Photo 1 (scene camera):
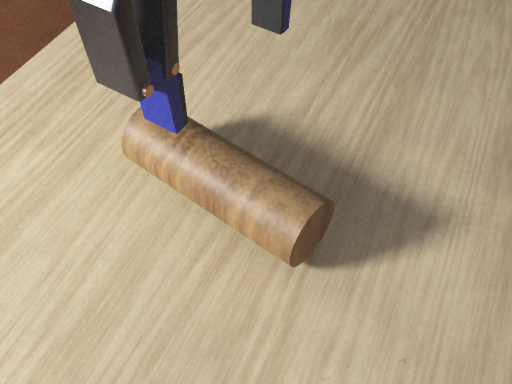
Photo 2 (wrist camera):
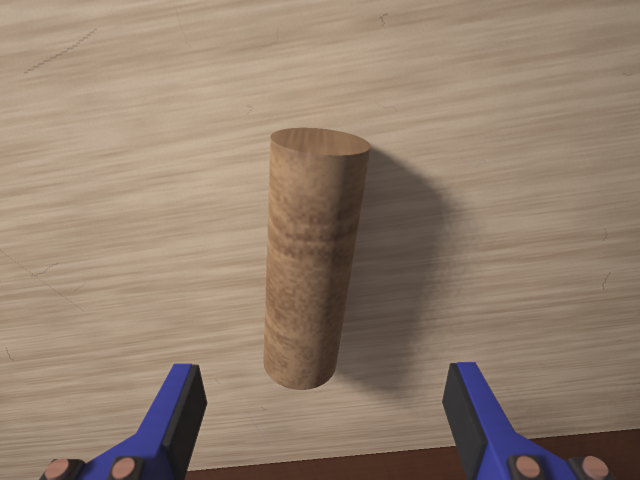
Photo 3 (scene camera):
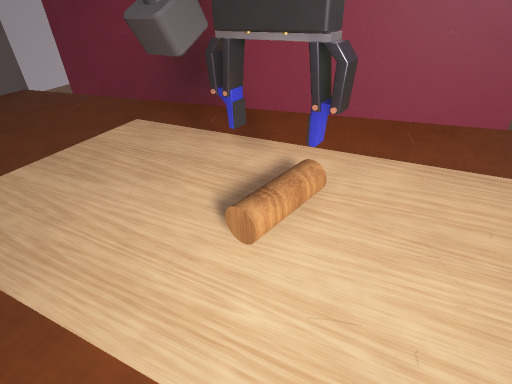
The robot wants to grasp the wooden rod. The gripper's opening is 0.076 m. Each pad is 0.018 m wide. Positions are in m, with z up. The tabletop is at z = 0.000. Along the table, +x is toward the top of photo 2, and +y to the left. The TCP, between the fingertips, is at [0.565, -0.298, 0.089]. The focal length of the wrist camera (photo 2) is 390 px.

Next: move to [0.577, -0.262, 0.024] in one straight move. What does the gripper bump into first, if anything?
The wooden rod

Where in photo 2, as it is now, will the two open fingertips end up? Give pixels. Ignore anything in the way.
[159, 247] and [328, 245]

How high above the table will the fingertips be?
0.024 m
